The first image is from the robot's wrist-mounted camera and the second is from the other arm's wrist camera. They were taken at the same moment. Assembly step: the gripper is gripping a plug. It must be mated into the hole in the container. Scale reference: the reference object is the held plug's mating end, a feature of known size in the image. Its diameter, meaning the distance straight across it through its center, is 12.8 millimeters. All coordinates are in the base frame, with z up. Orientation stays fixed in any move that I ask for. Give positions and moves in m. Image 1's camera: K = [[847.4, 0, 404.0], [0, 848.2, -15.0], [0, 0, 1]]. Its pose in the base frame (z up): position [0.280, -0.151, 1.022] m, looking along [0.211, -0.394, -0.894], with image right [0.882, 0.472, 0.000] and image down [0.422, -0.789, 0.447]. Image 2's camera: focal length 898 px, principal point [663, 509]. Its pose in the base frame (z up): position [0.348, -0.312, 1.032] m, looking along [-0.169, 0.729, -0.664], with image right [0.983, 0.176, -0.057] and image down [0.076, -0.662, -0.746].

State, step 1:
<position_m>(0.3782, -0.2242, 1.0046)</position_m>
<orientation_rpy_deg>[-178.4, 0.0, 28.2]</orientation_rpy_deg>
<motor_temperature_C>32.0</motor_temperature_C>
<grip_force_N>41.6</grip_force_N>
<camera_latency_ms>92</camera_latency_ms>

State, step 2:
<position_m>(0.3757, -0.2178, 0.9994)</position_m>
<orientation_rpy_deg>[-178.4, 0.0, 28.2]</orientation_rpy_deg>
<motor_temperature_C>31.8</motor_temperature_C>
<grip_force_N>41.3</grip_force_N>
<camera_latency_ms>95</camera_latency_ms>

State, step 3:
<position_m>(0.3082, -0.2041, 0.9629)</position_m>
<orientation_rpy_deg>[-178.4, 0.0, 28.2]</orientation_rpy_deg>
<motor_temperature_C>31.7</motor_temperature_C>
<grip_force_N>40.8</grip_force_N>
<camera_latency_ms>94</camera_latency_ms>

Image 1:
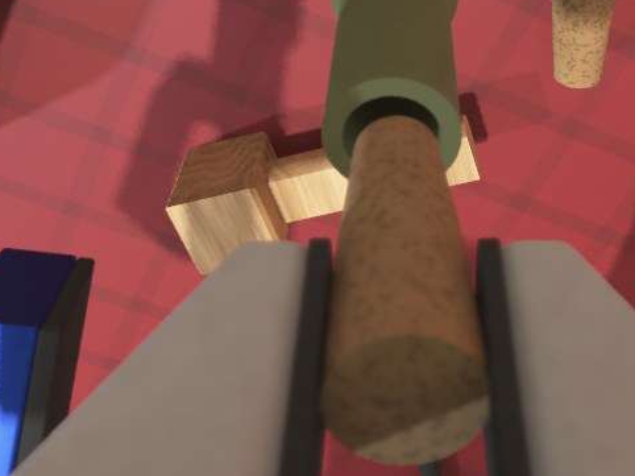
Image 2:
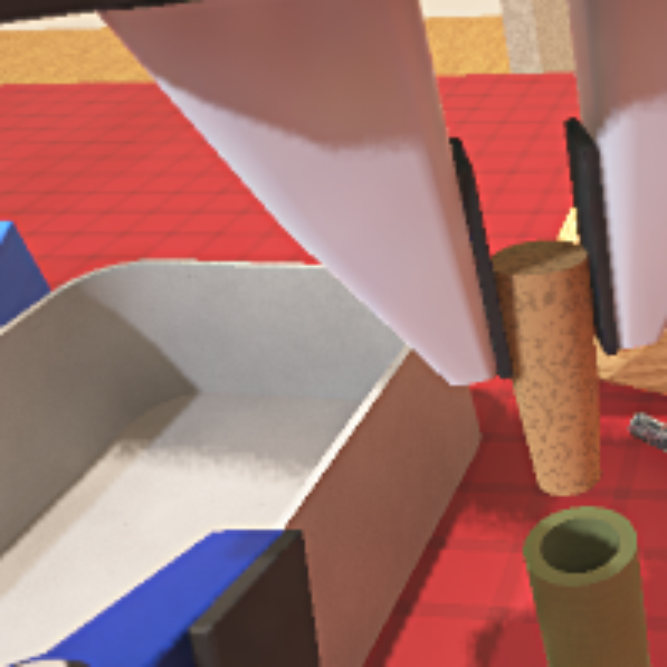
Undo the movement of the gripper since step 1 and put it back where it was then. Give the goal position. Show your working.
Now at (0.3082, -0.2041, 0.9629)
Move by (0.0700, -0.0201, 0.0417)
x: 0.3082 + 0.0700 = 0.3782
y: -0.2041 - 0.0201 = -0.2242
z: 0.9629 + 0.0417 = 1.0046
=> (0.3782, -0.2242, 1.0046)

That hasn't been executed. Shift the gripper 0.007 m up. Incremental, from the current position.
(0.0000, 0.0000, 0.0070)
